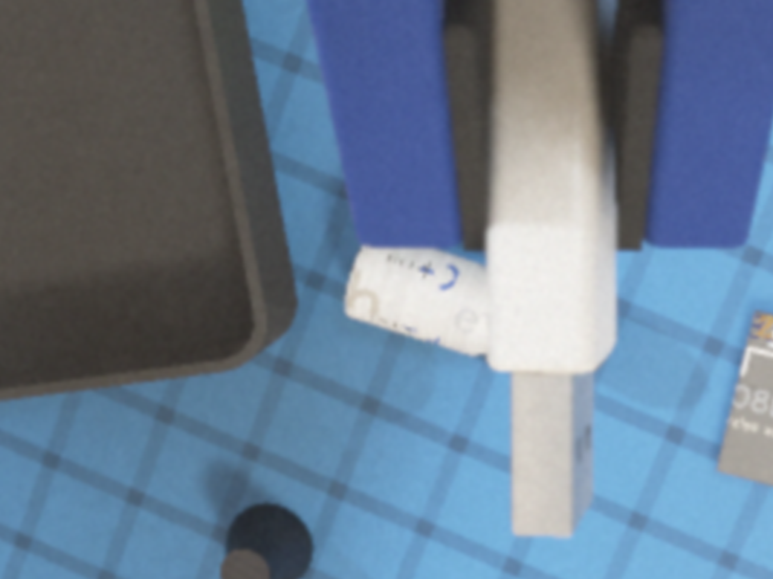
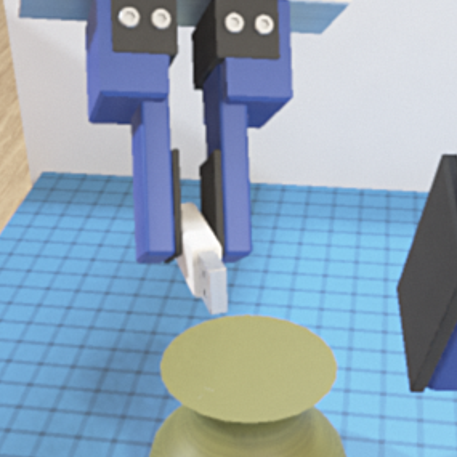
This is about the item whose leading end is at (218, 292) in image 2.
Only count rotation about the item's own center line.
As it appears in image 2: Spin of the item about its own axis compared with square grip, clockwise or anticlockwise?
Anticlockwise
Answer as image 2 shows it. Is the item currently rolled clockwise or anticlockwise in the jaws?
Anticlockwise
